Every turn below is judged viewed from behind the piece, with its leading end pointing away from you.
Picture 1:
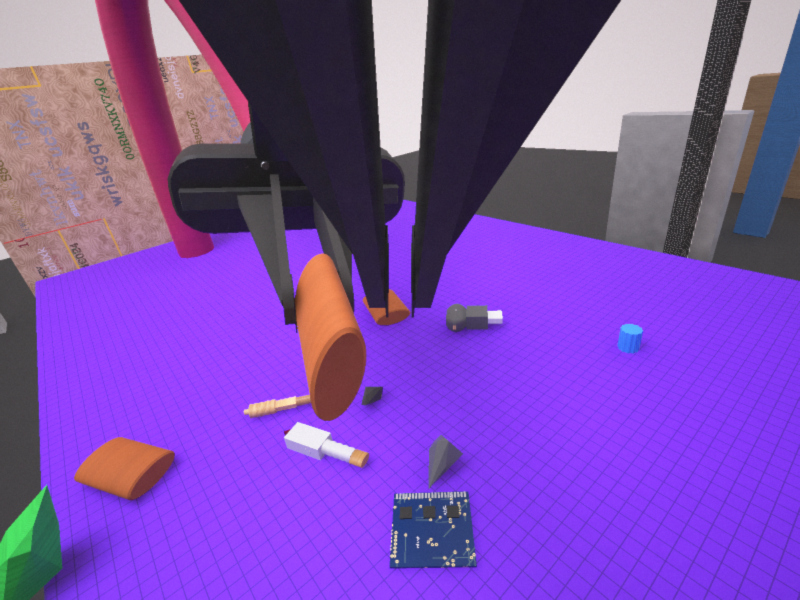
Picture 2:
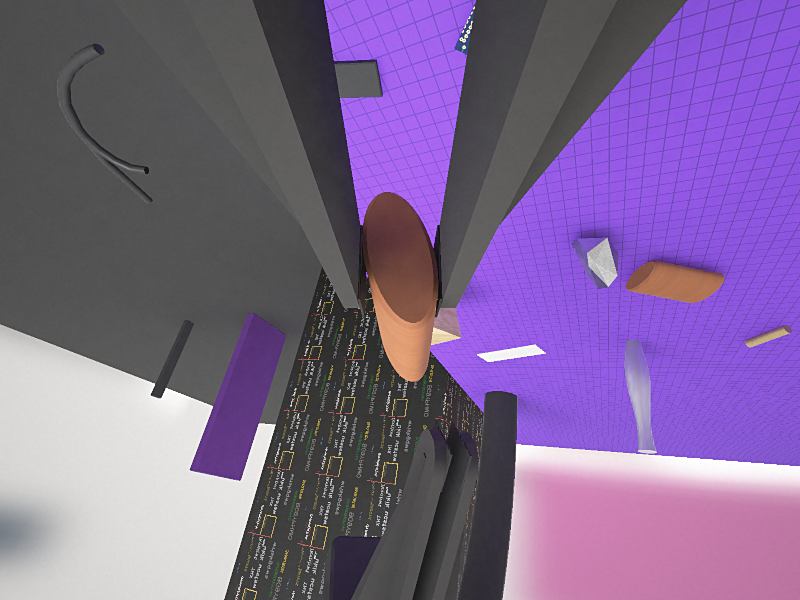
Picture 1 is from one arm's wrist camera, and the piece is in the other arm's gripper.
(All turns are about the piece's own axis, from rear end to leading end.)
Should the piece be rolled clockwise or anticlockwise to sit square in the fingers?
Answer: clockwise
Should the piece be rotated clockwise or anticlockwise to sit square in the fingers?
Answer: clockwise
